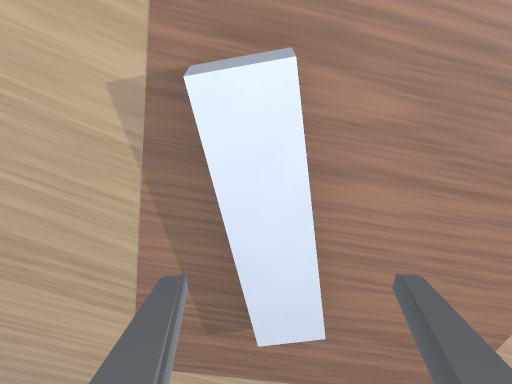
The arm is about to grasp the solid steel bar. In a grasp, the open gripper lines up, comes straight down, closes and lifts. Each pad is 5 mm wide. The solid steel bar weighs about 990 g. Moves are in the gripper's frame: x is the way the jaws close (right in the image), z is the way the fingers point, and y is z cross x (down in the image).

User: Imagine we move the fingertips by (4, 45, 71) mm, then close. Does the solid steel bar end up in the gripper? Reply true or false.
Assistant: false
